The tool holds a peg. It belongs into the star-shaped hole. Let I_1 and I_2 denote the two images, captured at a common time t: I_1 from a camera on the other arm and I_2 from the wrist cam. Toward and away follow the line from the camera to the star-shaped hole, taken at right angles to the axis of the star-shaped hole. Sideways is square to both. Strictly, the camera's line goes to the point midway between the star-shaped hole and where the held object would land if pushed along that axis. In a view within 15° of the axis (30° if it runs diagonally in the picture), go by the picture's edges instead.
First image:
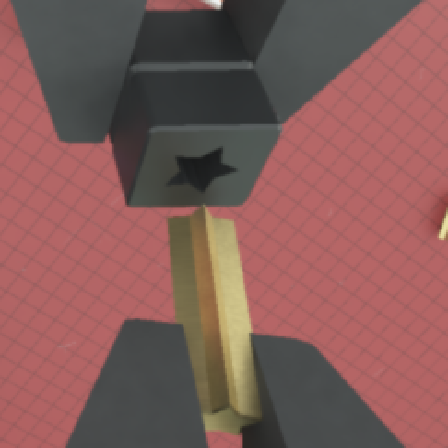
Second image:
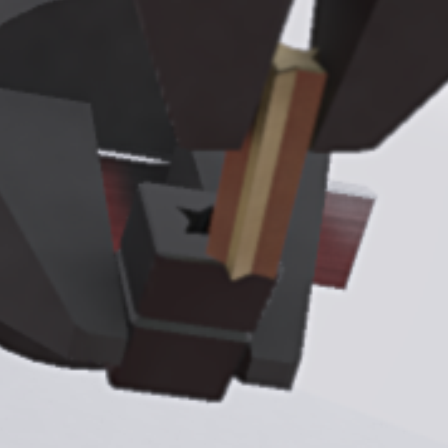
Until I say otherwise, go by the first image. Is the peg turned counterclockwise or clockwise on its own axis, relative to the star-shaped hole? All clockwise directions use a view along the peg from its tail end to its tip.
Counterclockwise

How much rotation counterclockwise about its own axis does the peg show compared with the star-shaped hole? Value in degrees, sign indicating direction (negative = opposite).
23
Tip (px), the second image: (242, 261)
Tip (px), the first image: (197, 223)

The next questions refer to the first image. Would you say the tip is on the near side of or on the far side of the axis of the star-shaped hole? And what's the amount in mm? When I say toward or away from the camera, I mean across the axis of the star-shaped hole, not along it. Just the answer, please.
Far side, 8.7 mm

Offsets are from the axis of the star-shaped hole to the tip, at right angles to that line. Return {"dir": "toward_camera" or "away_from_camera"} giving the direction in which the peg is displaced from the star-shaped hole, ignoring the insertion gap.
{"dir": "away_from_camera"}

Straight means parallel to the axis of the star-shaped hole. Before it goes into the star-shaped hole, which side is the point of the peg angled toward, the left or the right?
It's angled toward the right.
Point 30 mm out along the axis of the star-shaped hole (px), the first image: (282, 402)

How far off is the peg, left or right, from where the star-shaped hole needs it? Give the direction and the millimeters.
2.4 mm left
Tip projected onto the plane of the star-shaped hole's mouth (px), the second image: (238, 271)
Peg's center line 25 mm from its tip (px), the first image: (219, 403)
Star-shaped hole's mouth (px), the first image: (200, 170)
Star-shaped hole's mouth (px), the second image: (209, 223)
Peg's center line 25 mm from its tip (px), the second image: (284, 73)
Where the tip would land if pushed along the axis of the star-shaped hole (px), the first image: (194, 214)

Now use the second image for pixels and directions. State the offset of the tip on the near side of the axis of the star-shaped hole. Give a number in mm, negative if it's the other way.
7.3

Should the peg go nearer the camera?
No
